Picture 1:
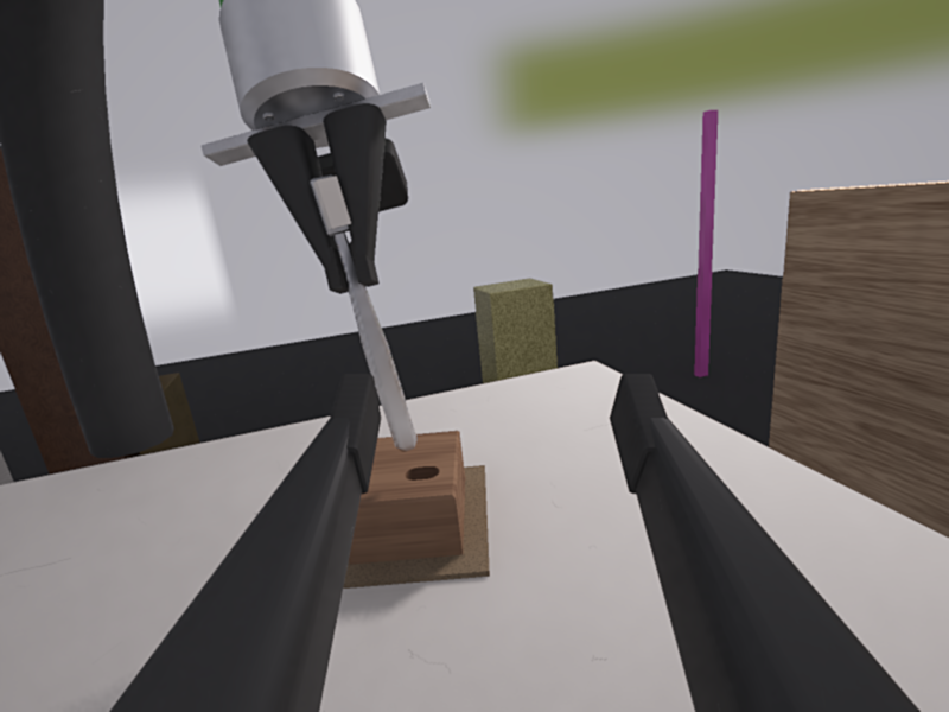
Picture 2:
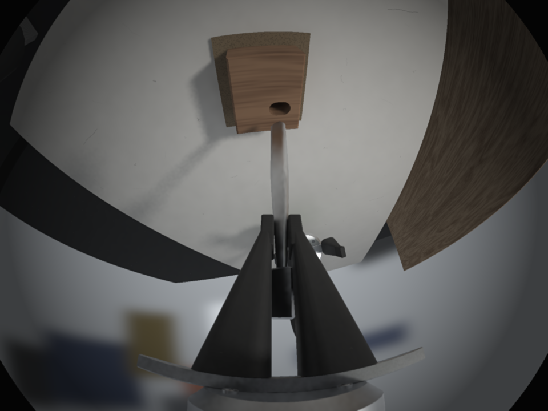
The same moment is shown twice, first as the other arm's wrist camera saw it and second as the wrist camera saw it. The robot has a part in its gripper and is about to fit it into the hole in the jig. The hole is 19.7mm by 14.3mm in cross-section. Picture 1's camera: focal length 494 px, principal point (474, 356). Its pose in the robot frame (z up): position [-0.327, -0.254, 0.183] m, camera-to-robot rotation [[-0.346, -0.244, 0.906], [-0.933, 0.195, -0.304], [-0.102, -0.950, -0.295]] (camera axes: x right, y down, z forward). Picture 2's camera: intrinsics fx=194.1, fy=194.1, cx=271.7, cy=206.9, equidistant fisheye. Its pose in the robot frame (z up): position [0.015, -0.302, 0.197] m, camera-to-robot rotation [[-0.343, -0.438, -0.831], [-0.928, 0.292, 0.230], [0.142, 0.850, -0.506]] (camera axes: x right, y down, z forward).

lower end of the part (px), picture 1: (408, 448)
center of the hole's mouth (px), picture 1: (422, 473)
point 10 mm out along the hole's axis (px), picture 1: (419, 457)
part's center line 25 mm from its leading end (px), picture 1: (395, 407)
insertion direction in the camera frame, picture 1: [0.10, 0.95, 0.30]
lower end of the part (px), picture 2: (277, 124)
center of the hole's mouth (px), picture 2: (279, 108)
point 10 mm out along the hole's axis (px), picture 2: (281, 114)
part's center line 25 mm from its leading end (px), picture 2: (278, 142)
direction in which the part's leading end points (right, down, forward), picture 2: [0.00, -0.86, 0.51]
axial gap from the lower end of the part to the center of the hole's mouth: 18 mm
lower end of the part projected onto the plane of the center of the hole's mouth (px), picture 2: (274, 113)
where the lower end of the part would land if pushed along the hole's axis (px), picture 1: (413, 478)
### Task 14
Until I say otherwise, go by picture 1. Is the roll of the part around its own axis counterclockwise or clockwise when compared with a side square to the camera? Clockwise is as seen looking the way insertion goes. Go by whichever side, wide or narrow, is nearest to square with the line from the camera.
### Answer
counterclockwise
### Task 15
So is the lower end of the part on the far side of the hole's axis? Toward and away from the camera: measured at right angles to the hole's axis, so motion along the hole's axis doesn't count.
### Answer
no
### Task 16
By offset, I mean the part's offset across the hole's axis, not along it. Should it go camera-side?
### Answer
No.
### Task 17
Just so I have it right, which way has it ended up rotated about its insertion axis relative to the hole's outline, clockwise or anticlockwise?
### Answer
Anticlockwise
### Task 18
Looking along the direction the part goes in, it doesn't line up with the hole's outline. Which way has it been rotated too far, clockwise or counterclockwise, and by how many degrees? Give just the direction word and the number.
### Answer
counterclockwise 26
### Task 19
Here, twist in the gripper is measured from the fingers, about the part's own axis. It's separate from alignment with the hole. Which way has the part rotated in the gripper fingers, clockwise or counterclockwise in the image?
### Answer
Counterclockwise
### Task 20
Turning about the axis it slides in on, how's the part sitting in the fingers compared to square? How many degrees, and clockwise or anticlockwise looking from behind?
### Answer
26 degrees anticlockwise
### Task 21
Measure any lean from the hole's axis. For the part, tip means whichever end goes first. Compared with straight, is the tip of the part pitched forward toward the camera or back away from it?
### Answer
The tip is pitched forward toward the camera.
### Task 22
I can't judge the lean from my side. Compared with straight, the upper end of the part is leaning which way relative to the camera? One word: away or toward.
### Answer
away
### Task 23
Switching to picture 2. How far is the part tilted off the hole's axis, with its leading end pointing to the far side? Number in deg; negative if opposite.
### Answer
2
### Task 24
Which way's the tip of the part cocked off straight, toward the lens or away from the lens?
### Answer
Away
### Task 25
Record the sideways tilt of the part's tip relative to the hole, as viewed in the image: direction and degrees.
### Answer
Right, 8°
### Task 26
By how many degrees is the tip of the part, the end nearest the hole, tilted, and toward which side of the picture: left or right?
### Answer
8° to the right
